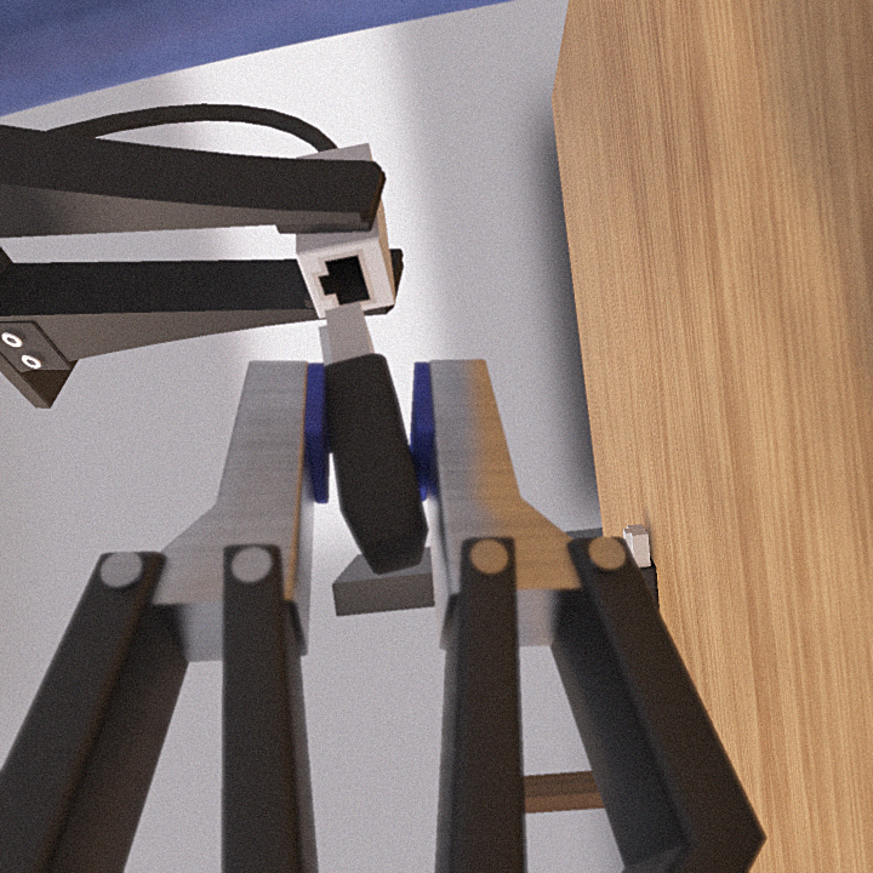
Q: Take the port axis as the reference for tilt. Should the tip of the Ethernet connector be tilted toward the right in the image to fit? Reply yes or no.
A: yes

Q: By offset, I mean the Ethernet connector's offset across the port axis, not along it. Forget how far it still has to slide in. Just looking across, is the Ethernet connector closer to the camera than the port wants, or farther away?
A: closer
